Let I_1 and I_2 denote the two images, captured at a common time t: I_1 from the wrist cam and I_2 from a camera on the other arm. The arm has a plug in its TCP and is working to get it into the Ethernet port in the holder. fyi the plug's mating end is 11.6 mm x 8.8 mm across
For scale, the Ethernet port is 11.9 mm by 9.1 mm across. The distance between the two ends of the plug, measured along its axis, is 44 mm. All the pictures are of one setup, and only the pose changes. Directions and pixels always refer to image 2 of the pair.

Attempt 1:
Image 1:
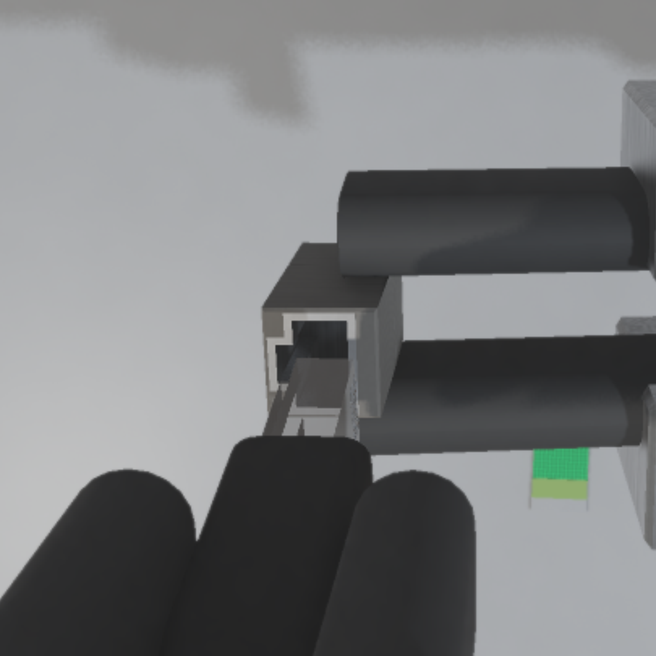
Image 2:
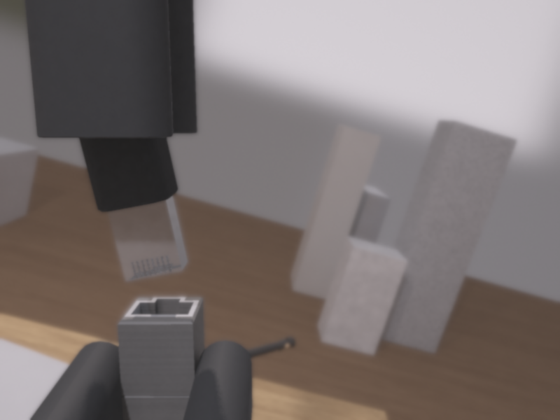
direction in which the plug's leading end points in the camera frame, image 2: [0.18, 0.97, 0.18]

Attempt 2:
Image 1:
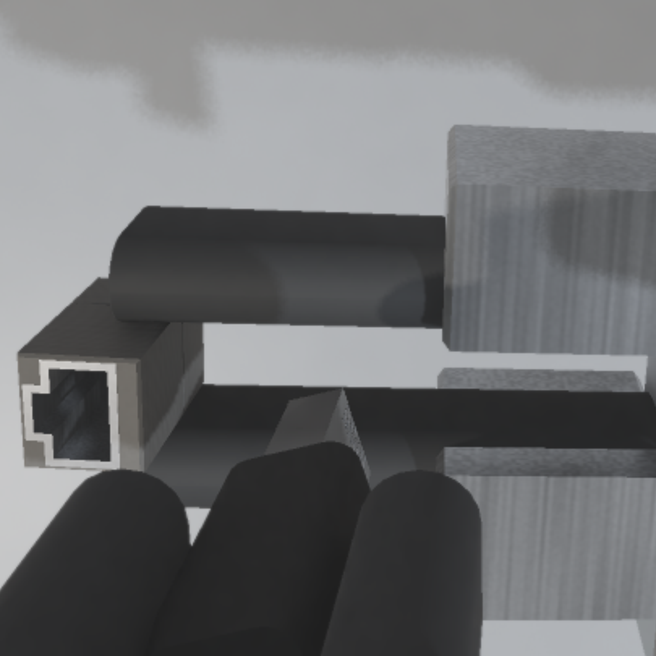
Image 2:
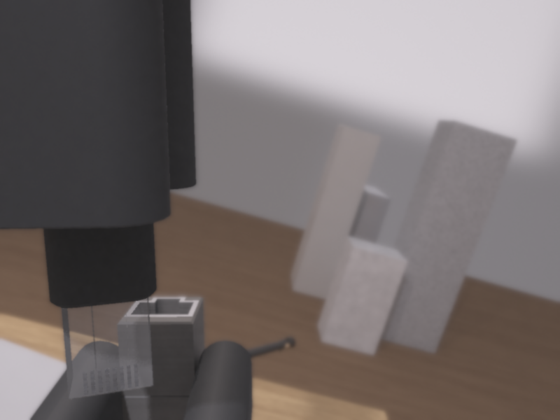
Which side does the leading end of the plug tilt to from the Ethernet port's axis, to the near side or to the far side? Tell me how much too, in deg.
0 degrees
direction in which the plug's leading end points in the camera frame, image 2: [0.00, 0.98, 0.18]

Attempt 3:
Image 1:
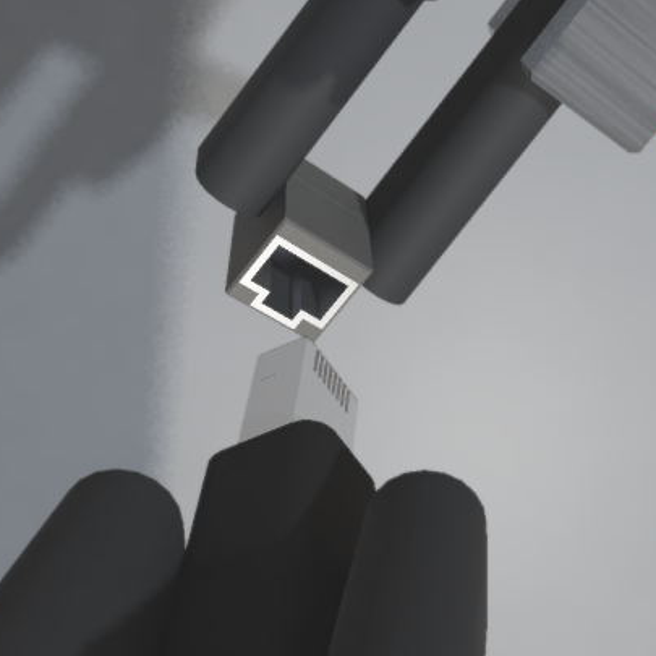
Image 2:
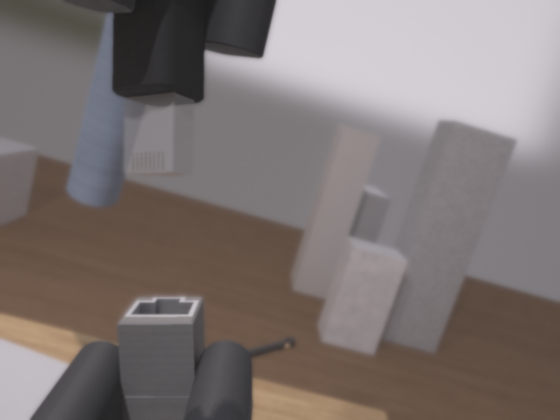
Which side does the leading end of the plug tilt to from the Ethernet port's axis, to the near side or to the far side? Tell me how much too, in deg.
near side, 10 degrees
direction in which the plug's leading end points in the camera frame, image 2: [-0.01, 1.00, 0.00]

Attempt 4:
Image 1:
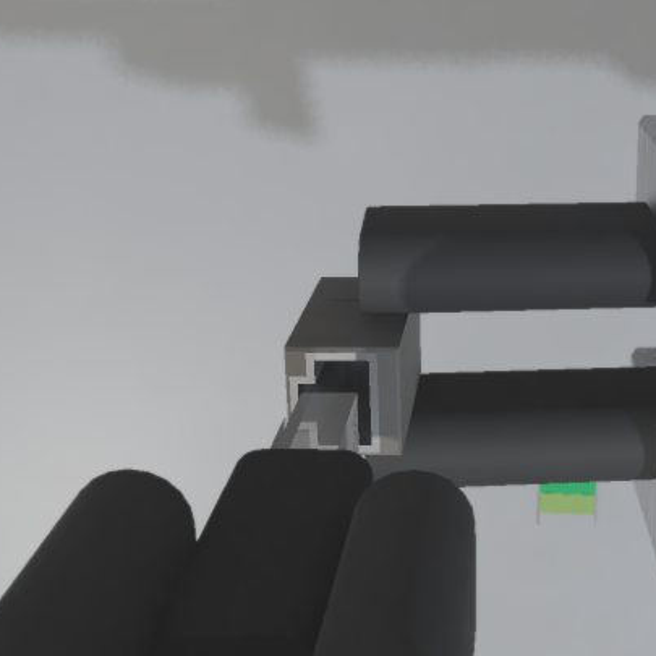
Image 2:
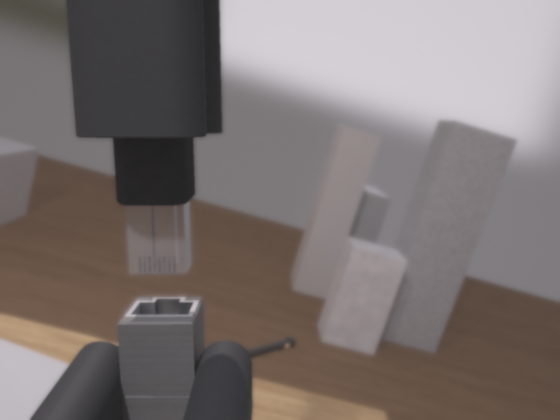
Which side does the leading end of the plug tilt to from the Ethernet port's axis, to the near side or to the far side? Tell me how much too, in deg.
0 degrees
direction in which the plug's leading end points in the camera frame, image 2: [0.00, 0.98, 0.18]

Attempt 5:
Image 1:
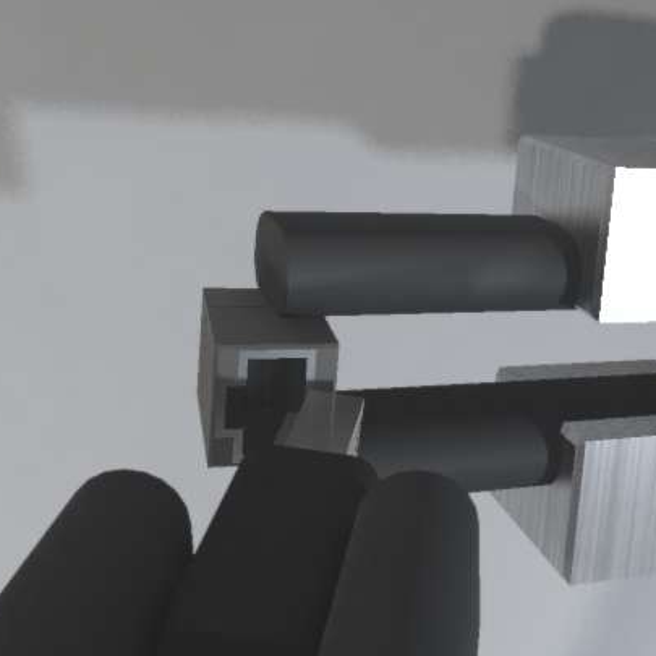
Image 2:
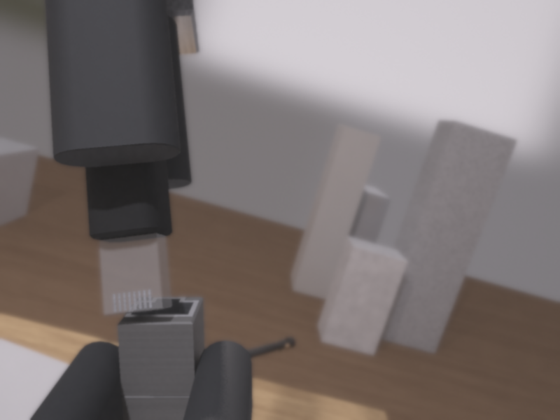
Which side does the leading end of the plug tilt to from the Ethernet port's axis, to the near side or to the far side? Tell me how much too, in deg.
near side, 20 degrees
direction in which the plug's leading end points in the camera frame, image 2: [0.12, 0.98, -0.15]
